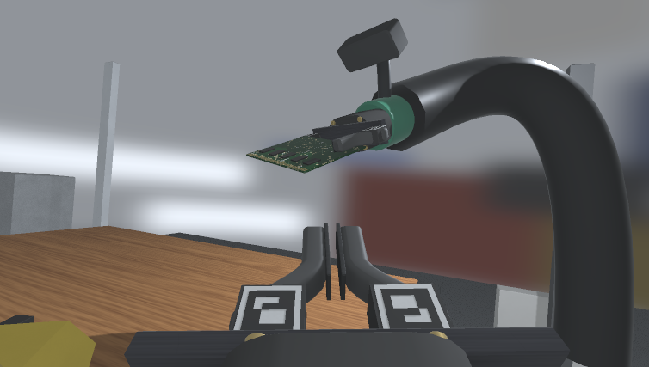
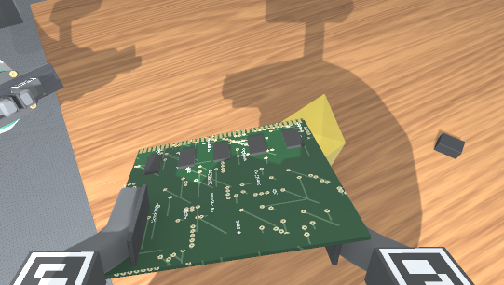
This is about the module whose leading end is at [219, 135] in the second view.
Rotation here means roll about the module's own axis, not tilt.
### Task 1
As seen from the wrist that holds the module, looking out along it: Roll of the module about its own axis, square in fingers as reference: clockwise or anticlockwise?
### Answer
anticlockwise

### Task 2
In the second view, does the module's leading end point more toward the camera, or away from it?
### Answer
away

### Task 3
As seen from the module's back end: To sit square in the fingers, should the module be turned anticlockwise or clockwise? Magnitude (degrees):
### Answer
clockwise, 11 deg

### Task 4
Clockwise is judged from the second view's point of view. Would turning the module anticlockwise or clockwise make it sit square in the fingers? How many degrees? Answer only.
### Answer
clockwise, 11 deg
